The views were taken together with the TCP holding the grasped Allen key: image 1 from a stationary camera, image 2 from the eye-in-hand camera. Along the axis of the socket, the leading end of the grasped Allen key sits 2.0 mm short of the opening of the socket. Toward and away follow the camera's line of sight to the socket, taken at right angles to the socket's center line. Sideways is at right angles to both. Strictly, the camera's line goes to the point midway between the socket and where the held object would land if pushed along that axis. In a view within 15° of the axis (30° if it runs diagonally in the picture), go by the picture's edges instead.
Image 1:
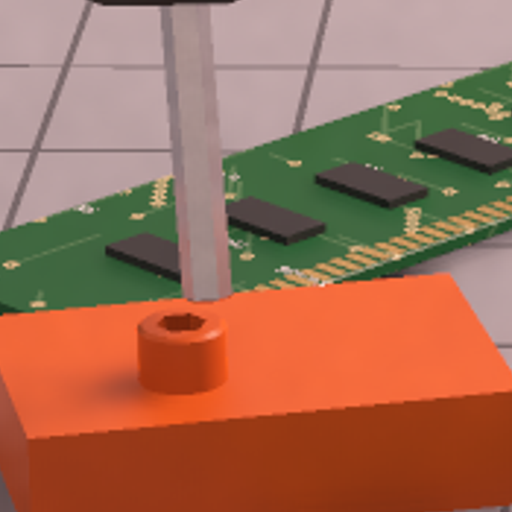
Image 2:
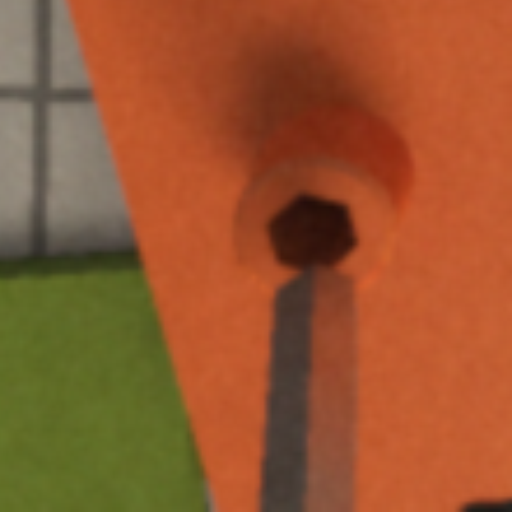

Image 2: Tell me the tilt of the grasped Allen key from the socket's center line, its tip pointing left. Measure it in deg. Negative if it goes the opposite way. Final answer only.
9.2
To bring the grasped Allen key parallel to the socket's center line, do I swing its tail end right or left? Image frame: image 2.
Left
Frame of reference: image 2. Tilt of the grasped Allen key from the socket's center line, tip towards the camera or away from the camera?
Away
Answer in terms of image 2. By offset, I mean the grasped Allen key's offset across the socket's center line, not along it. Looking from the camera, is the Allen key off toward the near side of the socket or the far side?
Far side
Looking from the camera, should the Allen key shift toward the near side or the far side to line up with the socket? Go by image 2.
Near side
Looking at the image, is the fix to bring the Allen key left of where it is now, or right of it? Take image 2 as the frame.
The fix is to bring it left.
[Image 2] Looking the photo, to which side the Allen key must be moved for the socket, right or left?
Left
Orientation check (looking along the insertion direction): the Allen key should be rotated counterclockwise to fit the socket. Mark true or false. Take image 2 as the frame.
True
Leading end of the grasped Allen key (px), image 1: [207, 299]
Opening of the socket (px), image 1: [181, 322]
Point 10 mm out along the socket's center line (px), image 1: [177, 216]
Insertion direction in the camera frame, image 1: [0.03, 0.92, 0.38]
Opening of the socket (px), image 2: [312, 234]
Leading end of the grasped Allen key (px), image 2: [316, 302]
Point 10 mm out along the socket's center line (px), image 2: [263, 361]
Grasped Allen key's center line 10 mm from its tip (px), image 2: [311, 421]
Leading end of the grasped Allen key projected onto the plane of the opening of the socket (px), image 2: [324, 278]
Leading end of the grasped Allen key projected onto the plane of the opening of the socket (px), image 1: [208, 320]
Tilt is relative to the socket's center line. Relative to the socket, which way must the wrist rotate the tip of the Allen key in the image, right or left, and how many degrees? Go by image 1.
Left, 2.6 degrees
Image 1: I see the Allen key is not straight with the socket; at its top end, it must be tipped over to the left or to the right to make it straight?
It must be tipped to the right.
